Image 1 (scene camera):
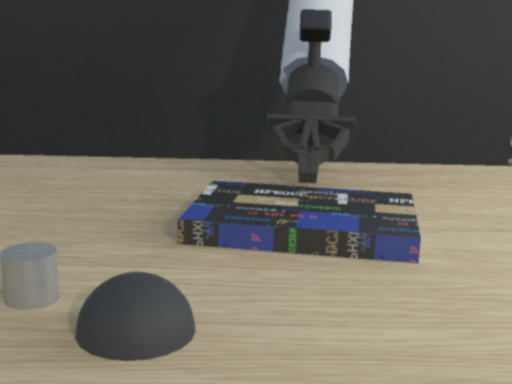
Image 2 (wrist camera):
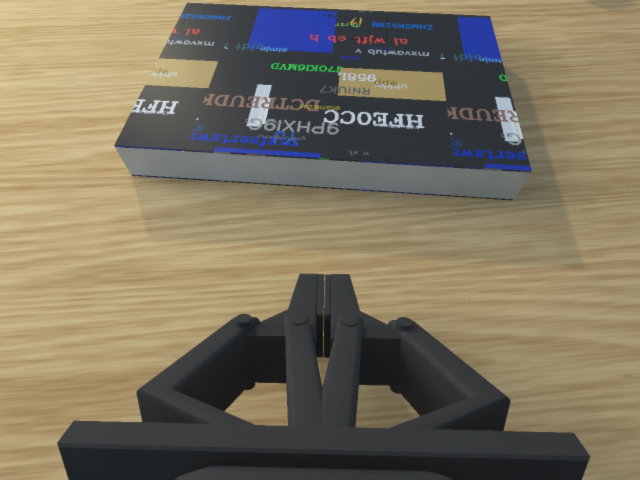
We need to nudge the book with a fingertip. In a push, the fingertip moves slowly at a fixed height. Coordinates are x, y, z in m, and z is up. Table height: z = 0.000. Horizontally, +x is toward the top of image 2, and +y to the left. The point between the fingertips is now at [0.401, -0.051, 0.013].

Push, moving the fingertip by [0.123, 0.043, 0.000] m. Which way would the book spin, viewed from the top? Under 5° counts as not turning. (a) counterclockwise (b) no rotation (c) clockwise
c

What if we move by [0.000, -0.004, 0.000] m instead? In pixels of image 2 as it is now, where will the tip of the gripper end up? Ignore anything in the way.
[335, 293]

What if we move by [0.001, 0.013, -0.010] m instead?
[291, 302]

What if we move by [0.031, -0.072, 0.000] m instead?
[500, 223]
